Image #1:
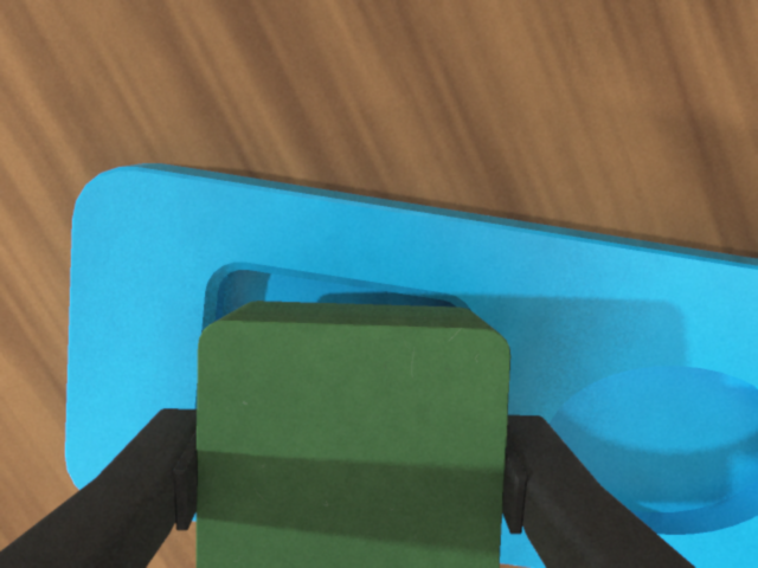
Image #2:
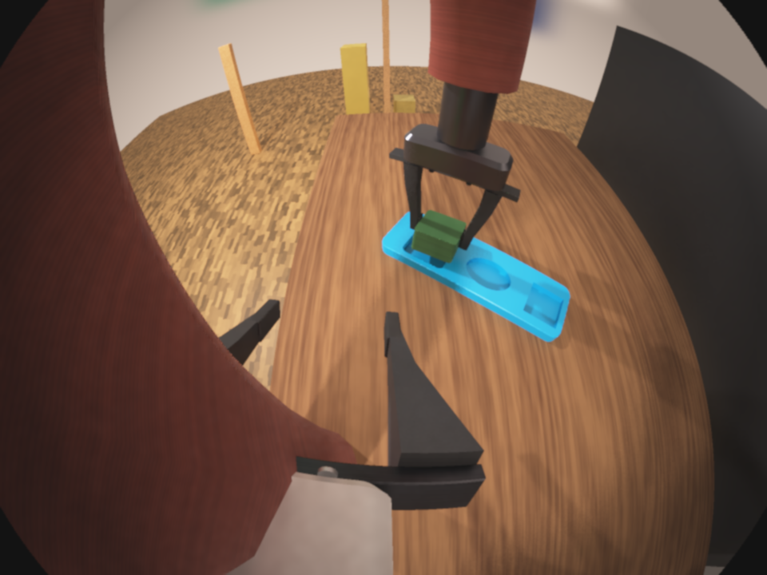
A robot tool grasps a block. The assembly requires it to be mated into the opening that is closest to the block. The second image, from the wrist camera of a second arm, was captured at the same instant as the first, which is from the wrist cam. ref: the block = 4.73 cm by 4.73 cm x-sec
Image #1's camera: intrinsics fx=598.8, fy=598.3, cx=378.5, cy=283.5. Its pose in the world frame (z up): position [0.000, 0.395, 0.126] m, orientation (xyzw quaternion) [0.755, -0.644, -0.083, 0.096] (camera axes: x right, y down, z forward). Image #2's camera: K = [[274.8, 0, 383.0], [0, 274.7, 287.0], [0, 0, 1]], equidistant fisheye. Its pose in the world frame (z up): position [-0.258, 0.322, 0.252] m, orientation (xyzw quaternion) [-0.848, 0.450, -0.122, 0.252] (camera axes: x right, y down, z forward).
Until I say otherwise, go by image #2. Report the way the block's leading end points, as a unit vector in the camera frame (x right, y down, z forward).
[-0.06, 0.65, 0.76]

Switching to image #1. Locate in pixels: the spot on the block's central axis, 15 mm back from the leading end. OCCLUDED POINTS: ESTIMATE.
(353, 450)

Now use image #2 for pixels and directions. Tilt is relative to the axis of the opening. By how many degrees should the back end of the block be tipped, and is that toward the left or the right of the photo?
2.5°, toward the left.

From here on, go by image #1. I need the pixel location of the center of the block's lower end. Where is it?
(355, 422)

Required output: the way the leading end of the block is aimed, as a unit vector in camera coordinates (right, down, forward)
[-0.01, -0.09, 1.00]

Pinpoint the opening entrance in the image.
(327, 403)

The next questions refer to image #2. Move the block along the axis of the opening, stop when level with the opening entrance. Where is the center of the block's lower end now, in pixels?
(436, 247)

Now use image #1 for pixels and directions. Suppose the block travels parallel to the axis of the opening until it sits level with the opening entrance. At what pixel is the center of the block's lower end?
(356, 410)

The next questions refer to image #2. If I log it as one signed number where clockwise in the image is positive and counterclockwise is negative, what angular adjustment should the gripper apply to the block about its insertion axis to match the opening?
7.1°

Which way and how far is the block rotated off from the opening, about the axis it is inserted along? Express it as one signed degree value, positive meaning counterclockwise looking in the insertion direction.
+7.1°

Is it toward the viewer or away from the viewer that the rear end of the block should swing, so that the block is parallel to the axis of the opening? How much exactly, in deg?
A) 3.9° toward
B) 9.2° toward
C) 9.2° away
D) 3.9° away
B

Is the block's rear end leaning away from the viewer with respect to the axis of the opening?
yes

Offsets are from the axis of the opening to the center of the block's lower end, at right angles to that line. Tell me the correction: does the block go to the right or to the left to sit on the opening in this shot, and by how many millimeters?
To the left, 5.6 millimeters

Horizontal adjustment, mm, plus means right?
-5.6 mm

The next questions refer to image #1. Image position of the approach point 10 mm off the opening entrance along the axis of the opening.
(323, 426)

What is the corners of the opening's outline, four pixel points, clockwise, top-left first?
(217, 267), (470, 306), (425, 523), (196, 491)

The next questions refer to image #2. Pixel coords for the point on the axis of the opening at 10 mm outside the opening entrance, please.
(433, 239)

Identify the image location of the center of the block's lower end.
(437, 244)

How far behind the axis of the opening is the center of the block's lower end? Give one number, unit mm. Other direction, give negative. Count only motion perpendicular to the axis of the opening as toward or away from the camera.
-2.7

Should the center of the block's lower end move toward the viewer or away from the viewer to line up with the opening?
away

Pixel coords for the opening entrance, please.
(432, 244)

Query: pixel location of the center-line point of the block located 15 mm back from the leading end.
(439, 233)

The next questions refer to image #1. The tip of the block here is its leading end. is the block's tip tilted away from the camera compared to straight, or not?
yes
